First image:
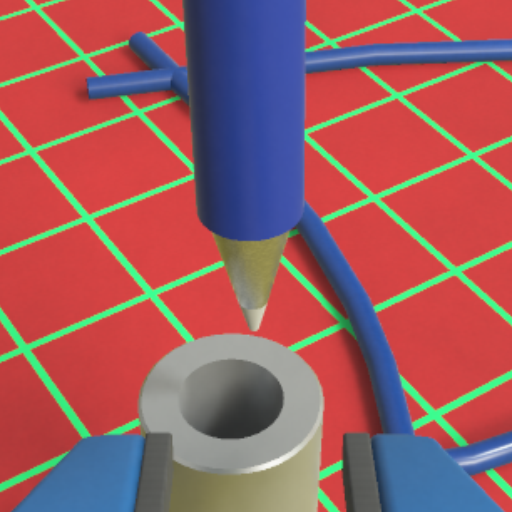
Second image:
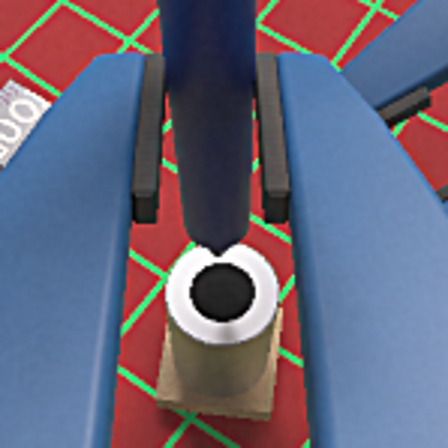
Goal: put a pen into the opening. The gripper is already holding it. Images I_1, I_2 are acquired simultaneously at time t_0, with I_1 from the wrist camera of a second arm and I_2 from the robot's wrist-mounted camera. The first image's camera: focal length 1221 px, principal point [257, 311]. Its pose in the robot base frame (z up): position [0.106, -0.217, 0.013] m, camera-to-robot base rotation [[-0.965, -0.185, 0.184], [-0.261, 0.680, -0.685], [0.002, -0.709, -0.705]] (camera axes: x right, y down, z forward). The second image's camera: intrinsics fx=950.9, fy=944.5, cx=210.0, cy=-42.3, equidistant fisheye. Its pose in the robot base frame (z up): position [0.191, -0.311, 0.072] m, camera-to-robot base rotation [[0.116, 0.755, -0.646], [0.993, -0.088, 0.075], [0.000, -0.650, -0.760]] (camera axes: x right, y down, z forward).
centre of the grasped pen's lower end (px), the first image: [253, 327]
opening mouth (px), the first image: [230, 398]
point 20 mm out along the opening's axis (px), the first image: [228, 265]
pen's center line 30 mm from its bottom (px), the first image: [246, 79]
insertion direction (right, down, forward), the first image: [0.00, 0.71, 0.71]
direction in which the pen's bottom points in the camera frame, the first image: [0.02, 0.73, 0.68]
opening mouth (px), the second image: [222, 291]
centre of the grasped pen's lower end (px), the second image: [218, 256]
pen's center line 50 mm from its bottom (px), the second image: [211, 113]
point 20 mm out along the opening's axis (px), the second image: [223, 249]
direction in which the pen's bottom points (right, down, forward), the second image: [0.02, 0.63, 0.78]
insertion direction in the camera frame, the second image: [0.00, 0.65, 0.76]
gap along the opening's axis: 11 mm
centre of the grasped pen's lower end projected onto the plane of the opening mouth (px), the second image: [217, 279]
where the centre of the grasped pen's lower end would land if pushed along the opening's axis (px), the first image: [253, 399]
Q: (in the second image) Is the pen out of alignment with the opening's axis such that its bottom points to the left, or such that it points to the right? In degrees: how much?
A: right, 1.3°
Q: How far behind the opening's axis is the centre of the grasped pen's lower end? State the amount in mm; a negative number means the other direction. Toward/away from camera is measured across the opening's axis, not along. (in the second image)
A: 2
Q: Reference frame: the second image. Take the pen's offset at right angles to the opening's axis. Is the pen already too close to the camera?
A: No
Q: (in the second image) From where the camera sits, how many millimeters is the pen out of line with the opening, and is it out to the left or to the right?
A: 1 mm, to the left
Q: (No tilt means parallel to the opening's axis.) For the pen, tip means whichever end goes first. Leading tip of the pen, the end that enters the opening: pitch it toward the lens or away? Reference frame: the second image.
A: Toward the lens
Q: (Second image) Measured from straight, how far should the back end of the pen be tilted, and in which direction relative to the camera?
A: 1.9°, away from the camera
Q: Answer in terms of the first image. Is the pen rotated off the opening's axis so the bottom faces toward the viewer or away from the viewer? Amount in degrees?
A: toward, 1.9°
